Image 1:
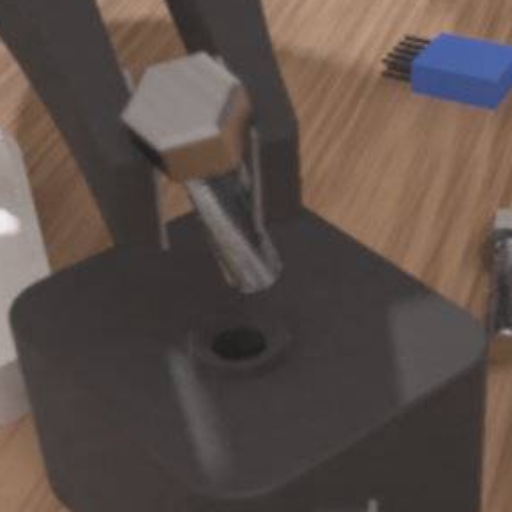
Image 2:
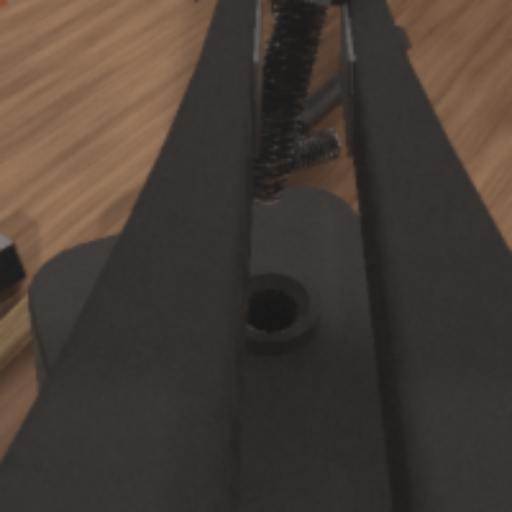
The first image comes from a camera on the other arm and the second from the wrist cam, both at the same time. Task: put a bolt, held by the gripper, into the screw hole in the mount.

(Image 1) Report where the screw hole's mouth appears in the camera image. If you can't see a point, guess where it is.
(238, 335)
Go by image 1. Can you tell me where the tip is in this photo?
(253, 269)
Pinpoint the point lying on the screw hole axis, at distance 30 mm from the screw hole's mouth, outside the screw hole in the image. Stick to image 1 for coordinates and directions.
(219, 161)
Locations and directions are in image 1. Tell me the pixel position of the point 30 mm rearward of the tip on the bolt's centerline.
(196, 136)
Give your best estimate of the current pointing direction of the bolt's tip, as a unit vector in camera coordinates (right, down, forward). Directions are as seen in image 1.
[0.10, 0.46, 0.88]
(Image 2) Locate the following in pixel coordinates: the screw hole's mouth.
(270, 301)
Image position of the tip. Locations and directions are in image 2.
(255, 193)
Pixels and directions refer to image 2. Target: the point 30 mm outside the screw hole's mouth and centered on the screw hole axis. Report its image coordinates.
(271, 128)
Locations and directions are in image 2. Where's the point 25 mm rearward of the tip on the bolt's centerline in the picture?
(297, 27)
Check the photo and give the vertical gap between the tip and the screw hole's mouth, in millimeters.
15 mm
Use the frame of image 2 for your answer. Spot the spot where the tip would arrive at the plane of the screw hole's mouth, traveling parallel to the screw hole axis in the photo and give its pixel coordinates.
(255, 276)
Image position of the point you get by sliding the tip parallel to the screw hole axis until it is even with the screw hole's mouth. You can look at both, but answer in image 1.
(261, 353)
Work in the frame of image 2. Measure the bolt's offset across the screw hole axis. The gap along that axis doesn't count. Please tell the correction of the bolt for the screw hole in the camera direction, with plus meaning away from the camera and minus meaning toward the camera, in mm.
-5 mm
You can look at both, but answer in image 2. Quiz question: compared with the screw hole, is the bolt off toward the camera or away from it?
Away from it
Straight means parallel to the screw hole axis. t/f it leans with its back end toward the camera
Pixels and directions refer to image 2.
false
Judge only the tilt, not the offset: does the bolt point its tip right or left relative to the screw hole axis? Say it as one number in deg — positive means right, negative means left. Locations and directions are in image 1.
+10
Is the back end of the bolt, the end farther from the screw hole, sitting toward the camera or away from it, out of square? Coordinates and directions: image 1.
Toward the camera
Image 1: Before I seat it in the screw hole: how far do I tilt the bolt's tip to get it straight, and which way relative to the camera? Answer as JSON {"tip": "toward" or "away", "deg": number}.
{"tip": "toward", "deg": 21}
